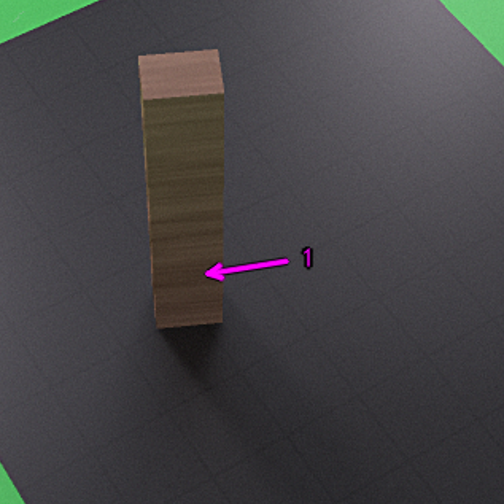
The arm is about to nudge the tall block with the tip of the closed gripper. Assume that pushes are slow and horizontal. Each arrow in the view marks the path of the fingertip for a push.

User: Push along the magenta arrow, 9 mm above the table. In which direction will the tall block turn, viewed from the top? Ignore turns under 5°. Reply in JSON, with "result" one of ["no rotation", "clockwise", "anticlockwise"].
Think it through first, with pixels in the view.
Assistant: The push goes from [286, 261] to [208, 273].
In the view, it goes mostly left.
The center of mass is at [184, 201]. Projected to the push's height, it's at [186, 289].
The push's line passes above the center of mass.
Pushing left, above the center of mass, turns it counterclockwise.
Answer: {"result": "anticlockwise"}
